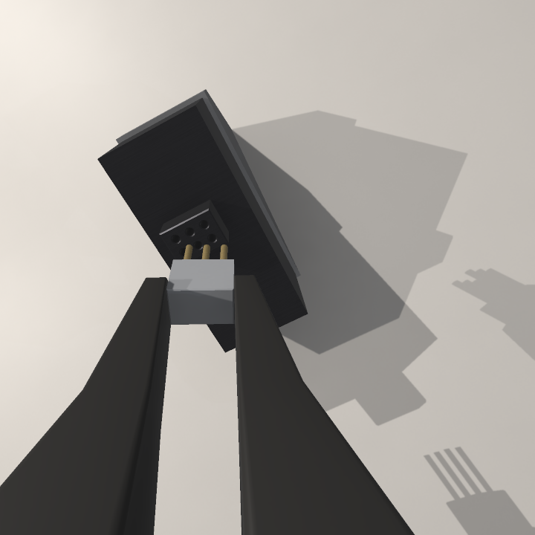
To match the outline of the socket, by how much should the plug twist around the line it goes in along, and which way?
Anticlockwise, 27.4°.
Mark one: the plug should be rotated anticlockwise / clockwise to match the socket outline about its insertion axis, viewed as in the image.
anticlockwise
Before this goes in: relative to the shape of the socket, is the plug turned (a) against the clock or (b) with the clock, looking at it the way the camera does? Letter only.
b
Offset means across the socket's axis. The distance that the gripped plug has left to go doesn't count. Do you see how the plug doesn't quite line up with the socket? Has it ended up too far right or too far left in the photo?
It's ended up too far right.
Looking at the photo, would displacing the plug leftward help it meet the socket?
Yes
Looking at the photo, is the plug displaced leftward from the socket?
No
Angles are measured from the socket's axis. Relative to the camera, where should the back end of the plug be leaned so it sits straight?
Toward the camera
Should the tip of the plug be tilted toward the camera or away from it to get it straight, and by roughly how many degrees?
Away from the camera, 9.0°
